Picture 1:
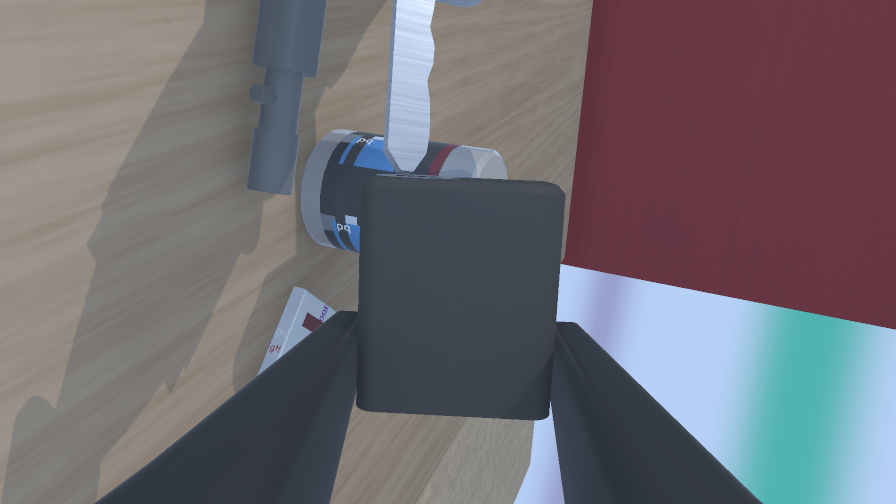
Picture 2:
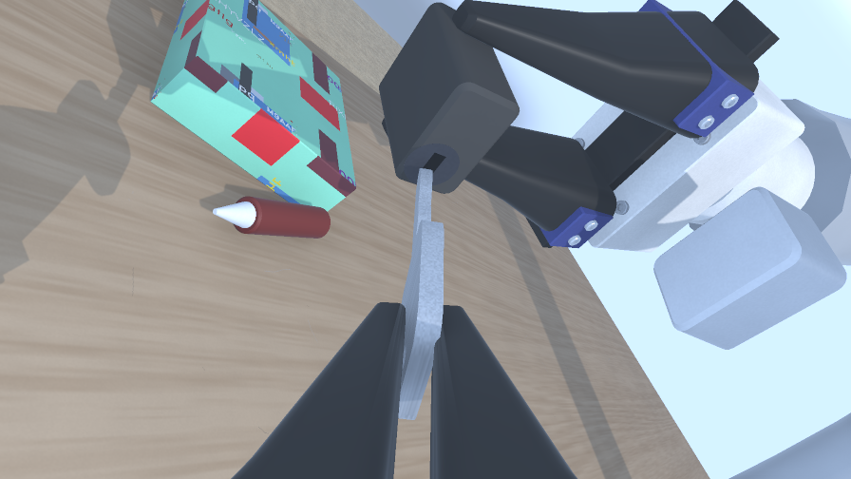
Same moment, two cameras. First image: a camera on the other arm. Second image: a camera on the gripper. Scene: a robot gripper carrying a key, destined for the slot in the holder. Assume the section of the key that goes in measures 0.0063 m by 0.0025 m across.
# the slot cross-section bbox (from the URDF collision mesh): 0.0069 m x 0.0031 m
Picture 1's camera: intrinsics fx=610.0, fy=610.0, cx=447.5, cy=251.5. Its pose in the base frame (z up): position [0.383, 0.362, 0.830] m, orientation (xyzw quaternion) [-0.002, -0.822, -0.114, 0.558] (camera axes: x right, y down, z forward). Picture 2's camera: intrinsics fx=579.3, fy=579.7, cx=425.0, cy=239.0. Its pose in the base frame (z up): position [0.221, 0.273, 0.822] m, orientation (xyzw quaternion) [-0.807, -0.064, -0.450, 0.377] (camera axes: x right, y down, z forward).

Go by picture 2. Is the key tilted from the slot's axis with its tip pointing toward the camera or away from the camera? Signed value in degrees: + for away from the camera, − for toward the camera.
10
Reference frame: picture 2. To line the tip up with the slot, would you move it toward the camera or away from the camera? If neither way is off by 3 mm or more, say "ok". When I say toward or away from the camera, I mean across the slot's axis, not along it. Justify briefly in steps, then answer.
Picture 2: tip at (424, 172), slot at (431, 165)
Picture 1: tip at (404, 172), slot at (417, 176)
Let g be the gap along the axis, d the offset away from picture 2's camera, and s the offset to the right in picture 2
s ≈ -1.9 mm
In picture 2 it looks 1.0 mm out along the axis: 0.69 g + 0.72 d + 0.01 s = 1.0
In picture 1 it looks 0.5 mm out along the axis: 1.0 g - 0.02 d - 0.03 s = 0.5
Solving: g = 0.5 mm, d = 1.0 mm
Answer: ok
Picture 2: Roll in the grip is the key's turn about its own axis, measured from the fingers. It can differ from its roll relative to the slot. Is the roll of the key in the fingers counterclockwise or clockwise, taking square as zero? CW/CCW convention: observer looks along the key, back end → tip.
clockwise
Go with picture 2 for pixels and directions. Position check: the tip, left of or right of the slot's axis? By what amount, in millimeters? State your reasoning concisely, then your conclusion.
Tip at (424, 172), slot at (431, 165)
Gap along the axis ≈ 0.5 mm
Pushed straight in, it lands at (424, 170)
Its miss has a component of 8.6 px left
Scale that way ≈ 4.57 px/mm
Offset = 8.6 / 4.57 = 1.9 mm
Answer: 1.9 mm left
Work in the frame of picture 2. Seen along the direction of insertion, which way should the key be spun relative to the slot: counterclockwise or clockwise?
It should be spun clockwise.
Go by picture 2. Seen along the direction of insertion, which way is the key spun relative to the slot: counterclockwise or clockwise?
It's spun counterclockwise.
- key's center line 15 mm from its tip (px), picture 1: (410, 74)
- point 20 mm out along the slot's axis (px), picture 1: (422, 36)
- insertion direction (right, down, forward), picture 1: [-0.04, 0.99, 0.16]
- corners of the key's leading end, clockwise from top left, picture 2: (419, 167), (431, 169), (429, 176), (418, 174)
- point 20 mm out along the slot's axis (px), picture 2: (449, 233)
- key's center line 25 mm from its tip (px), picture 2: (420, 250)
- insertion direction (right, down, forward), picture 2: [-0.17, -0.75, 0.64]
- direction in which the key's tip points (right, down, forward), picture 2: [0.03, -0.67, 0.74]
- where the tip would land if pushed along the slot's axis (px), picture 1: (404, 175)
